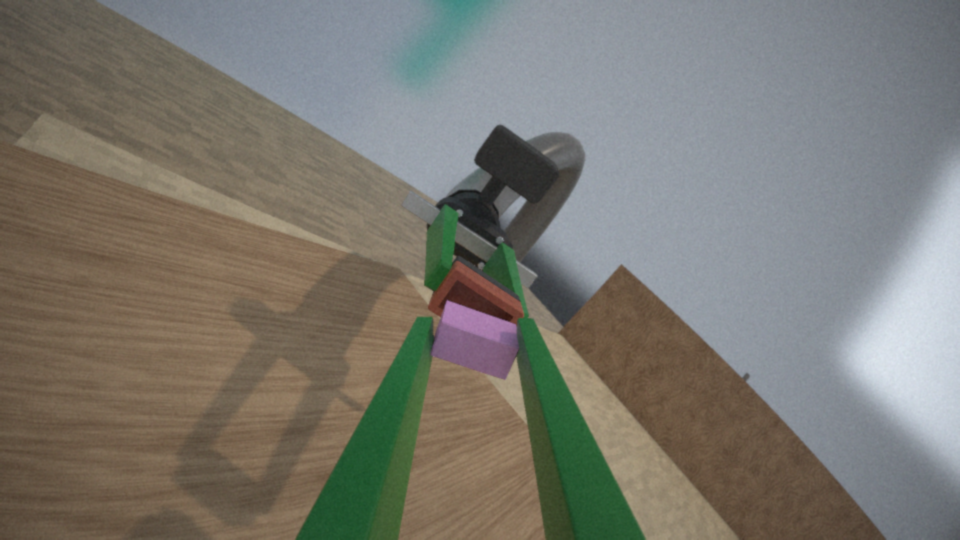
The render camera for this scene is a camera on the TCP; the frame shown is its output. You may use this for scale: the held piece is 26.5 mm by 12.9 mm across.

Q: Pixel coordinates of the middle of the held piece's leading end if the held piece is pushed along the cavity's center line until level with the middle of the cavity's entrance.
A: [475, 312]

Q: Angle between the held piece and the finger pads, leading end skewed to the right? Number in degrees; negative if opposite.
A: 1

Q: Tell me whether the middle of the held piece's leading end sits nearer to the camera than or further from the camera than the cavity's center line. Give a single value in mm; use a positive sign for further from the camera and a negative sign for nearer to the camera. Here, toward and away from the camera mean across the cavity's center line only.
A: 0.1

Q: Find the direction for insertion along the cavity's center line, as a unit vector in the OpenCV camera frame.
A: [0.00, -0.26, 0.97]

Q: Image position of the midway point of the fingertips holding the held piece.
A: [474, 334]

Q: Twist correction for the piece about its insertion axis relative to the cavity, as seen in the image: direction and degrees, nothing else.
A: clockwise 14°

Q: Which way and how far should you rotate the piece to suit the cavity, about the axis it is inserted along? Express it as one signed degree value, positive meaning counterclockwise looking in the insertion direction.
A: -14°

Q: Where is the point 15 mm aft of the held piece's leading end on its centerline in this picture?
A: [474, 345]

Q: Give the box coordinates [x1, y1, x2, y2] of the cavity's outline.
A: [437, 279, 513, 342]

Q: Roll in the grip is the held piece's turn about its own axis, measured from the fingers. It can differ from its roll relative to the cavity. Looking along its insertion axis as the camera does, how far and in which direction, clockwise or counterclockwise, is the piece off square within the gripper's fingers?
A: It's 19° clockwise off square in the fingers.

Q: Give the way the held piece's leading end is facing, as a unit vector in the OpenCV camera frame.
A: [0.00, -0.26, 0.97]

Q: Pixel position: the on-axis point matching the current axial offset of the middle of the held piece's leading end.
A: [475, 327]

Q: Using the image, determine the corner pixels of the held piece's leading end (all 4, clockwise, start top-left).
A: [447, 301], [514, 324], [502, 352], [437, 330]

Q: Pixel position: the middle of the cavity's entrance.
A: [476, 311]

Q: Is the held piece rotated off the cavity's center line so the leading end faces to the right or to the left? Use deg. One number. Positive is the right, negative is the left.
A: 0
